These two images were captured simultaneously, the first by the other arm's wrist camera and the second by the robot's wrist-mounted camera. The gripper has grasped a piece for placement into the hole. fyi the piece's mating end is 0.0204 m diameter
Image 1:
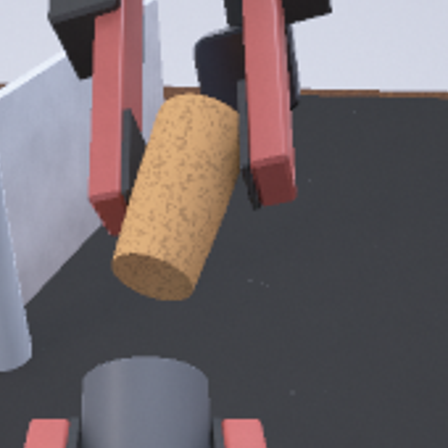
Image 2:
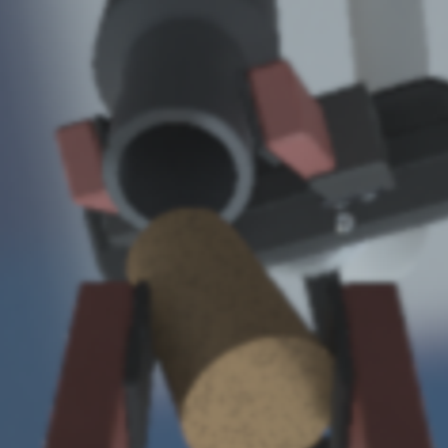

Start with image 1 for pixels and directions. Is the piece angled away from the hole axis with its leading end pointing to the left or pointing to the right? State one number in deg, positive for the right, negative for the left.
-18
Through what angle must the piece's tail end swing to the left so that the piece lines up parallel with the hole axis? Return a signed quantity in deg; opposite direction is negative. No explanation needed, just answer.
18
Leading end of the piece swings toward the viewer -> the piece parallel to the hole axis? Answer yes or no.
Yes
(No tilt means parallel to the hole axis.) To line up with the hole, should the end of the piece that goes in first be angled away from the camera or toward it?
toward
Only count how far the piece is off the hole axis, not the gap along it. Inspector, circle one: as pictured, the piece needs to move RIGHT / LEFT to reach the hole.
Left
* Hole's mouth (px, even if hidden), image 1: x=145, y=383
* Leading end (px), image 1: x=152, y=278
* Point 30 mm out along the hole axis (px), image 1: x=145, y=255
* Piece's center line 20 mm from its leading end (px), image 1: x=180, y=197
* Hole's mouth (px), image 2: x=177, y=176
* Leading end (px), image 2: x=184, y=260
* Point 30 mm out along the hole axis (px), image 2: x=168, y=276
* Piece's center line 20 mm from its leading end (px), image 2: x=222, y=331
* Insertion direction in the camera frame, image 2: [-0.01, -0.62, 0.78]
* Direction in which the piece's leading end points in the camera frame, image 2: [-0.32, -0.56, 0.76]
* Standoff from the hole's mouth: 23.1 mm
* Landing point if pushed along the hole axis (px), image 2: x=189, y=185
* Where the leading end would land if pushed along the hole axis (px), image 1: x=152, y=379
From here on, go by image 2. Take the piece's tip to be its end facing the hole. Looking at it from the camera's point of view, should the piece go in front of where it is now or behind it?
front
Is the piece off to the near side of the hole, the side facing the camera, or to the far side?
far
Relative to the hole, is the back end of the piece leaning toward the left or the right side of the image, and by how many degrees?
Toward the right side, 18 degrees
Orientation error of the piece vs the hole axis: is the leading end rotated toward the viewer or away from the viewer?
Away
